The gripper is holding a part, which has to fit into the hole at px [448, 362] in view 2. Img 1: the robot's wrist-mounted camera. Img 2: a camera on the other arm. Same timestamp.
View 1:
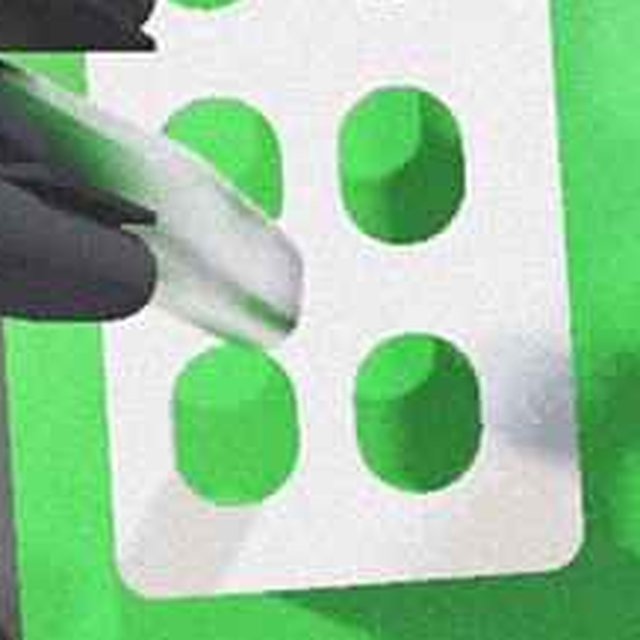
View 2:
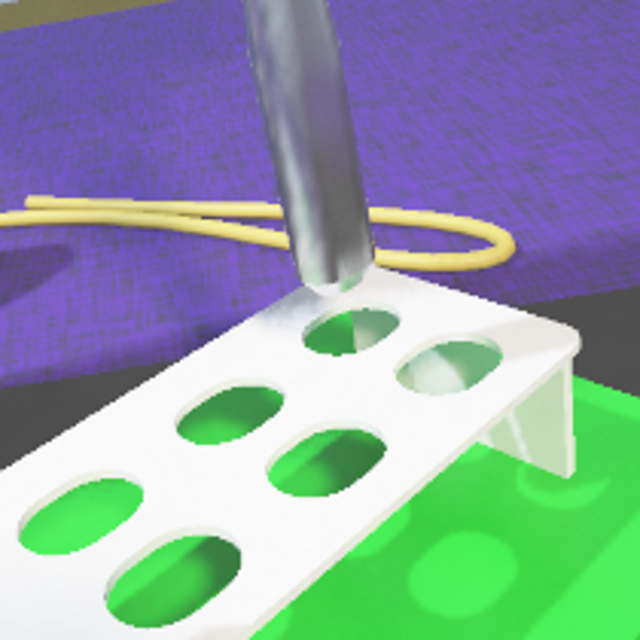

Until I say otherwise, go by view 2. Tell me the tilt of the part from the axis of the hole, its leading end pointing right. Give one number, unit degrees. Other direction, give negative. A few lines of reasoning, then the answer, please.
Leading end at (339, 283)
30 mm back along its center line: (310, 133)
If it were straight, that would be at (318, 133)
The difference has a component of 7.5 px left
At about 5.75 px/mm, that's 7.5 / 5.75 = 1.3 mm
Its tail end leans asin(1.3 / 30) = 2° that way, so its leading end points right
Answer: 2
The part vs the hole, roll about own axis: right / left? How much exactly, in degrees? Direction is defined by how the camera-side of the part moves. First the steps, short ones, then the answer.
Across its leading end, its midline runs from (320, 294) to (358, 272)
Matched to the hole, that would run from (322, 295) to (357, 271)
So it's rolled about 6° left
Answer: Left, 6°
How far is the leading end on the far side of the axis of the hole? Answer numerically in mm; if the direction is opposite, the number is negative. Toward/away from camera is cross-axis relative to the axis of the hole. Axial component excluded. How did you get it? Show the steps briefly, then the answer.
View 2: leading end at (339, 283), hole at (448, 362)
View 1: leading end at (264, 292), hole at (234, 425)
Let g be the gap along the axis, d the offset away from view 2's camera, and s the offset to the right in view 2
s ≈ -18.7 mm
In view 2 it looks 16.2 mm out along the axis: 0.84 g + 0.55 d + 0.03 s = 16.2
In view 1 it looks -1.1 mm out along the axis: 0.28 g - 0.79 d + 0.54 s = -1.1
Solving: g = 22.2 mm, d = -3.5 mm
Answer: -3.5
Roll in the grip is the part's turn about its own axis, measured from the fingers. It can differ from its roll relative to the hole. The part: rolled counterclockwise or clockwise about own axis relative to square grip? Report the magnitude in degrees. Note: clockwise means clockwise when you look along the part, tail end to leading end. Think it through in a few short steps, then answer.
Across its leading end, its midline runs from (320, 294) to (358, 272)
Square in the fingers, that would run from (321, 295) to (358, 272)
So it's rolled about 2° clockwise
Answer: Clockwise, 2°
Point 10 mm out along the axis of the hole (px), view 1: (212, 422)
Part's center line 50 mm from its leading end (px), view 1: (138, 209)
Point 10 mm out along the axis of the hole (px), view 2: (443, 319)
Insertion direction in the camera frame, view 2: [0.14, 0.89, 0.44]
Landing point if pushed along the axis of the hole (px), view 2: (354, 382)
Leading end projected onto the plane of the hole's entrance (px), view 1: (307, 312)
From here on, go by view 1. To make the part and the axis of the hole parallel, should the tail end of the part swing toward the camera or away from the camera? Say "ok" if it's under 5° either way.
ok
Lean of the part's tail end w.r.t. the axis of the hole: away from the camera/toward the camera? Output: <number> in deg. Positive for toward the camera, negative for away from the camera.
1
